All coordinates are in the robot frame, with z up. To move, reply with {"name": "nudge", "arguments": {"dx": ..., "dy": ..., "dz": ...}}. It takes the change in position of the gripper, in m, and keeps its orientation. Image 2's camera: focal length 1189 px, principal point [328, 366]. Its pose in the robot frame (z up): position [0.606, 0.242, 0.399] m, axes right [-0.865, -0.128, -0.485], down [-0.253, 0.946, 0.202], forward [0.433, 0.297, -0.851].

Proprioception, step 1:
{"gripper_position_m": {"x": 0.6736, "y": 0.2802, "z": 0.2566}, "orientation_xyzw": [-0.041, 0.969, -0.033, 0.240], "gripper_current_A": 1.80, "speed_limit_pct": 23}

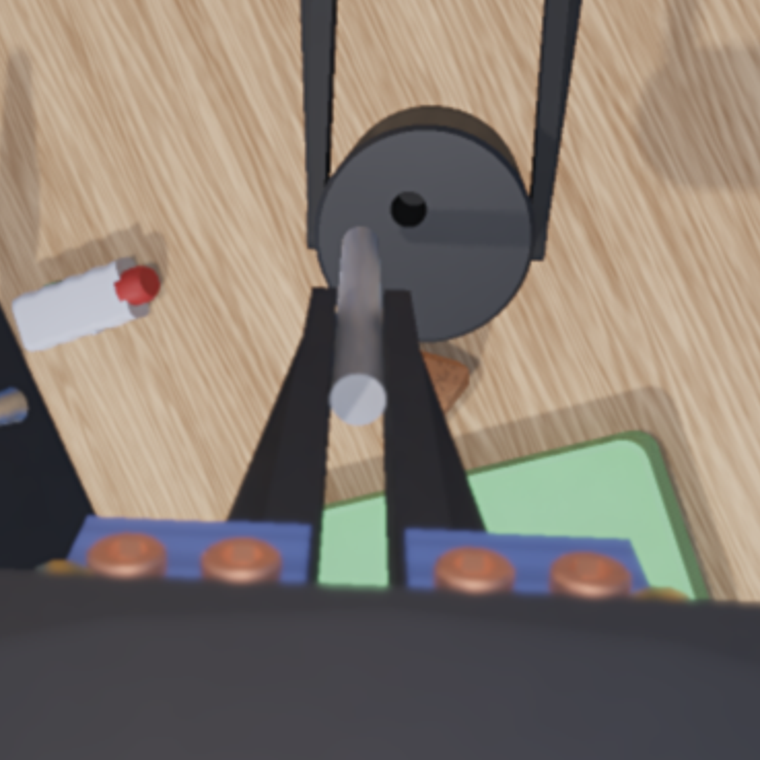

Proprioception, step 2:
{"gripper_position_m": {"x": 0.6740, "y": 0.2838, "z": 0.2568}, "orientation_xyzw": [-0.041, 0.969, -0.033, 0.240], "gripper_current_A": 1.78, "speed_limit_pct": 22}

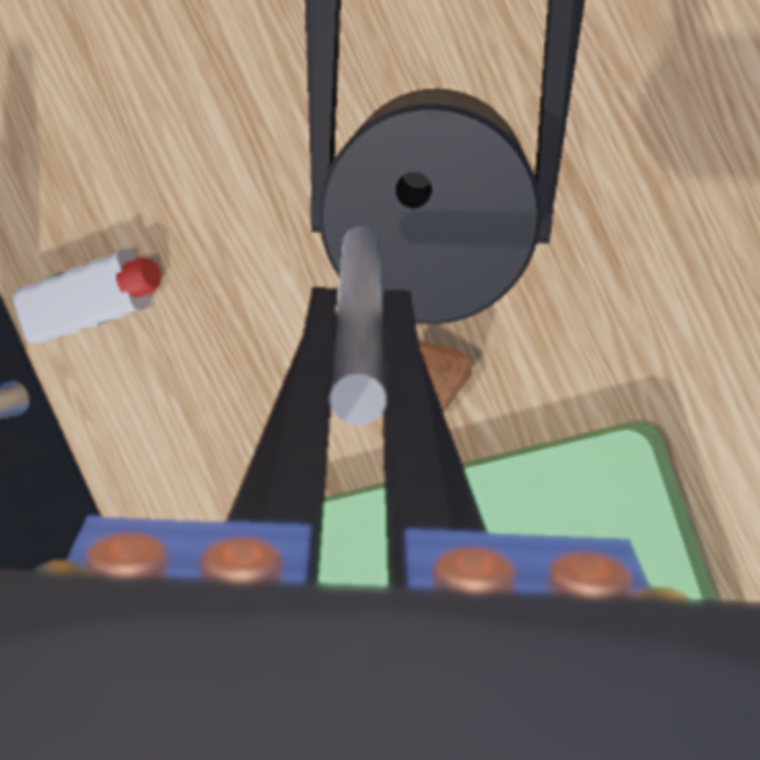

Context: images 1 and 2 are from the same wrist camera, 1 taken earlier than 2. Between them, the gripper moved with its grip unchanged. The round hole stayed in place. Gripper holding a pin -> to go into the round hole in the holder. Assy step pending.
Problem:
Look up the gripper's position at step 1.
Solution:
{"x": 0.6736, "y": 0.2802, "z": 0.2566}
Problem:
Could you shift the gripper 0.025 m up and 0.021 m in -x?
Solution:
{"name": "nudge", "arguments": {"dx": -0.0210, "dy": 0.0000, "dz": 0.0250}}
